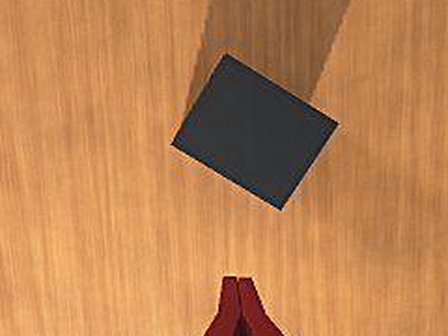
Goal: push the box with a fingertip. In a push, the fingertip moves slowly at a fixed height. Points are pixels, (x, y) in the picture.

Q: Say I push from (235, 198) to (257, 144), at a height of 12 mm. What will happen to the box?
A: It slides, and turns counterclockwise by about 30° (seen from above).
